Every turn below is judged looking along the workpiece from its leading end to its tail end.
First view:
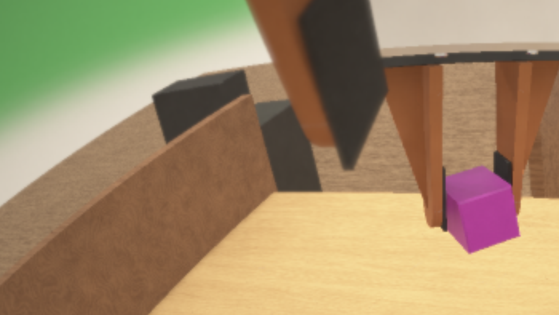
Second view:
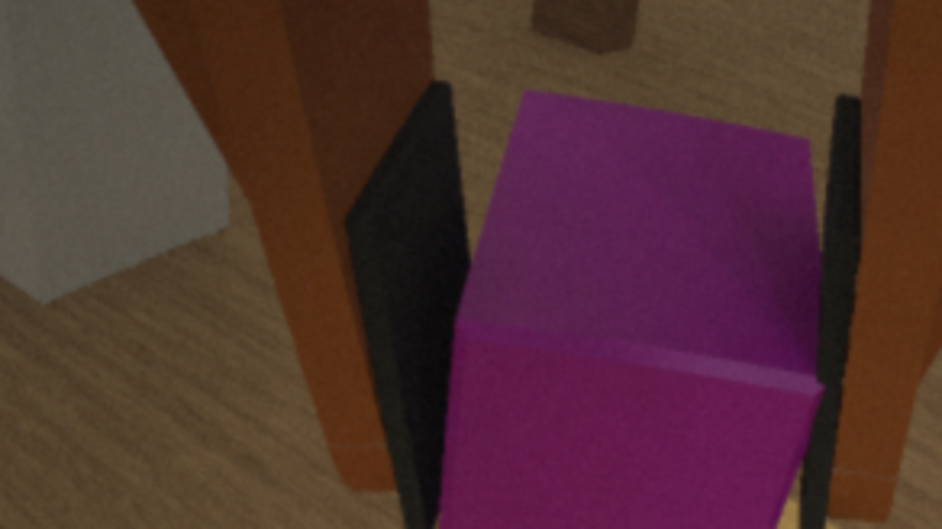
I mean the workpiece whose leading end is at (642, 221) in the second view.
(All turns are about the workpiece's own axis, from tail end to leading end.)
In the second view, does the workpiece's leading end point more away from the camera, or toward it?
Away
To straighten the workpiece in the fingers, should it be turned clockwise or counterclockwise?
Clockwise
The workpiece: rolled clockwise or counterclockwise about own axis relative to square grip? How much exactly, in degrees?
11° counterclockwise
